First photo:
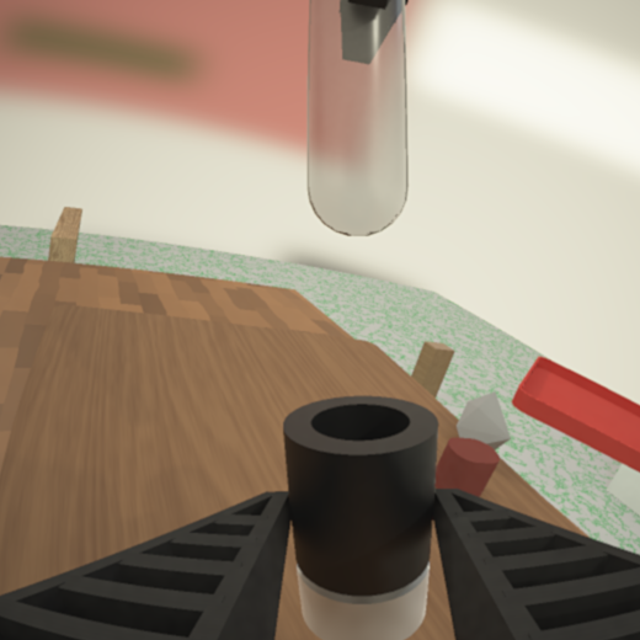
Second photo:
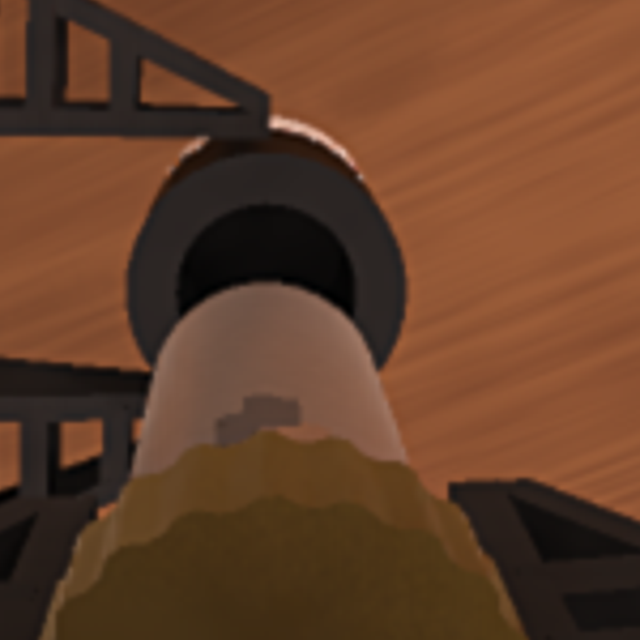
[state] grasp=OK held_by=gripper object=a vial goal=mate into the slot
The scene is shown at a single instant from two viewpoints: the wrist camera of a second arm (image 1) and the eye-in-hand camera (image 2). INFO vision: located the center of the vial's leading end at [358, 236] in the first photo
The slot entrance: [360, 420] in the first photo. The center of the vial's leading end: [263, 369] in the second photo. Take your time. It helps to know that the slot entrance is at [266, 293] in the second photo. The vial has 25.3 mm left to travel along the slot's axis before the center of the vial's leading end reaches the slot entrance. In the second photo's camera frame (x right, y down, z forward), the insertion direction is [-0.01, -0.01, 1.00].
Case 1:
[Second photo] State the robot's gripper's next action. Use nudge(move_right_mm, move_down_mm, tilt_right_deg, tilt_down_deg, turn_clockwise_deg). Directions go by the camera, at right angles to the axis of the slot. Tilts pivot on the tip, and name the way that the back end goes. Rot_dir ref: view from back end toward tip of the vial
nudge(0.4, 0.0, 0, 0, 0)
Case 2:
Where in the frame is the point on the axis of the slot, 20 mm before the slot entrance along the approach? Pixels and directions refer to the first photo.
[358, 276]
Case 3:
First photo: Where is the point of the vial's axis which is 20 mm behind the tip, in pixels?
[357, 89]
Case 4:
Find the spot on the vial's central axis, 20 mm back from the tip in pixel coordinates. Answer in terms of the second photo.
[269, 463]
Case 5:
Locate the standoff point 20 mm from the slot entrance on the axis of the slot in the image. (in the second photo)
[269, 350]
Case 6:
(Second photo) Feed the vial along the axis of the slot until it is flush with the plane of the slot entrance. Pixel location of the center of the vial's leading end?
[261, 292]
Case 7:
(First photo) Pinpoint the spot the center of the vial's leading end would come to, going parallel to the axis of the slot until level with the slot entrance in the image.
[360, 421]
